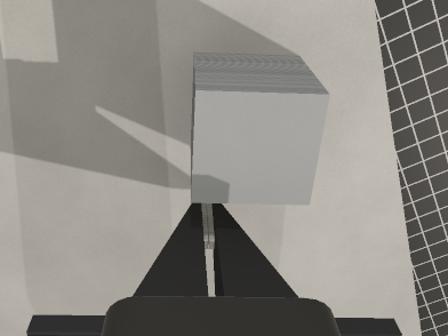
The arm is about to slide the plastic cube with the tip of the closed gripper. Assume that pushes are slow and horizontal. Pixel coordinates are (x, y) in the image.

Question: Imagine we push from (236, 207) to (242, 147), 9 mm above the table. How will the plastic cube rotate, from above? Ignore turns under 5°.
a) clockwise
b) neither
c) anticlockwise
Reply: b
